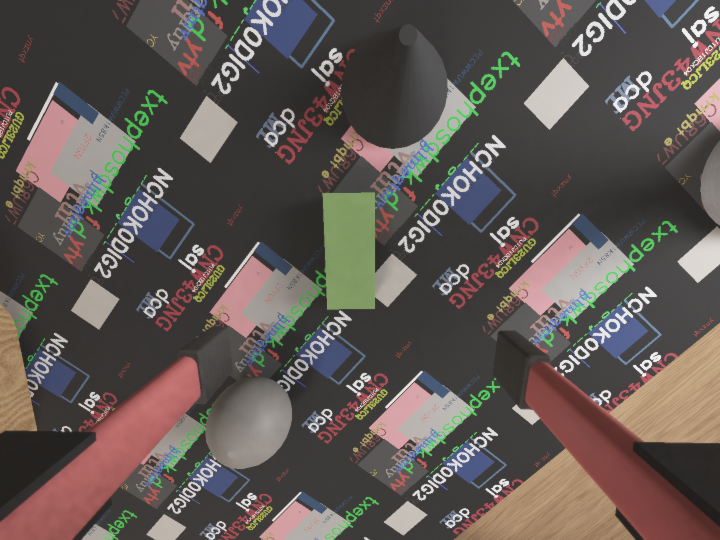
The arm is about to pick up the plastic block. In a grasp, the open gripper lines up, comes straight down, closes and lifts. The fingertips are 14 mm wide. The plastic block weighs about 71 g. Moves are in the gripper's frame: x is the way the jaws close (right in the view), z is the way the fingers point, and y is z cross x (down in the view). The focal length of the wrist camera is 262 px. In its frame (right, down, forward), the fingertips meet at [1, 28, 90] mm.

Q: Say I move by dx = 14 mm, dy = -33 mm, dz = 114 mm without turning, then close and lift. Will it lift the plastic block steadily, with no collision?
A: Yes

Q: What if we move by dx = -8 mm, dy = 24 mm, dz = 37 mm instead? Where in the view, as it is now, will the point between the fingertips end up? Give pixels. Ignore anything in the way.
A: [346, 356]

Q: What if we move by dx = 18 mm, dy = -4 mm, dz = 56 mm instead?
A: [396, 292]
